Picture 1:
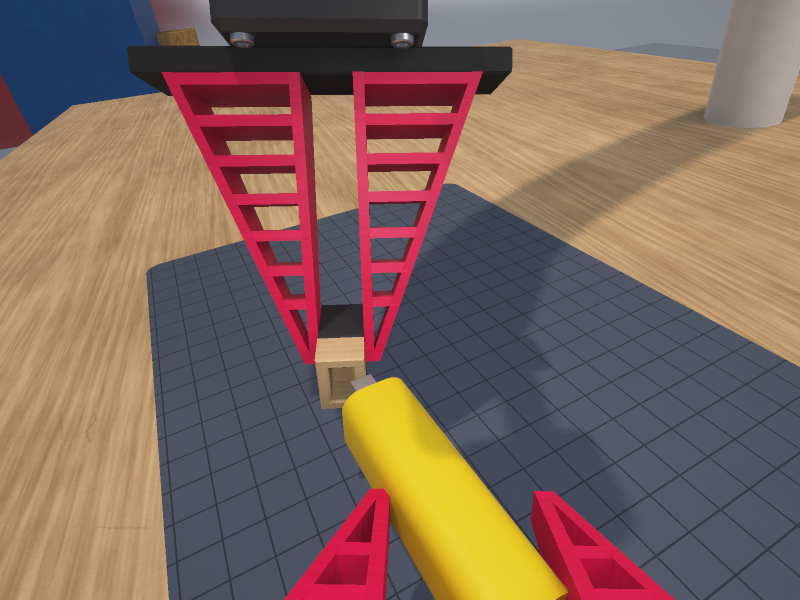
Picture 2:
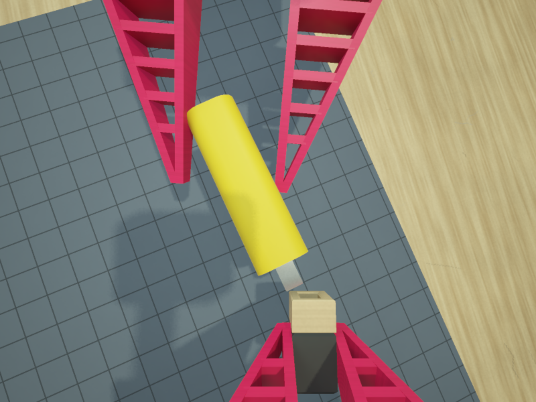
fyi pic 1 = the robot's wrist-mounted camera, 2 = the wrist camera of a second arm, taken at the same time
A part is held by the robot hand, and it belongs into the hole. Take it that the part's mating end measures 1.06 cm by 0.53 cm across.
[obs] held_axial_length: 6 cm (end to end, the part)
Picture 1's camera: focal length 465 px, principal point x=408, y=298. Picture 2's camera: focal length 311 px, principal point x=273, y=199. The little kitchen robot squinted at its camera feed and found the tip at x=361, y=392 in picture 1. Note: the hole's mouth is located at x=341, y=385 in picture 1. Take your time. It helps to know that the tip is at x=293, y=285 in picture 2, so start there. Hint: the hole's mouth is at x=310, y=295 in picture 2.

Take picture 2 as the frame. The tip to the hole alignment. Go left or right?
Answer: Right
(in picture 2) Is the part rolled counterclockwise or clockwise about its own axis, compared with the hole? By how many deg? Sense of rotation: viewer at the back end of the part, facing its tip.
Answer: 0°
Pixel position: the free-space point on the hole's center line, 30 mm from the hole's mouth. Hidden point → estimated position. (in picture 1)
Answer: x=336, y=495
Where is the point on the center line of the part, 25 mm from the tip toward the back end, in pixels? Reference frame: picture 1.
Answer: x=413, y=470
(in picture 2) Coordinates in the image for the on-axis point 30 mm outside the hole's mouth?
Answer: x=308, y=195
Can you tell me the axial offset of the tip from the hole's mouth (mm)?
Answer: 2.8
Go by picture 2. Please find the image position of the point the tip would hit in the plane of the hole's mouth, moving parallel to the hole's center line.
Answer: x=293, y=295
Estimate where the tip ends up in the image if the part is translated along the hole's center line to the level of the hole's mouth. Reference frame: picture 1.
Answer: x=361, y=384
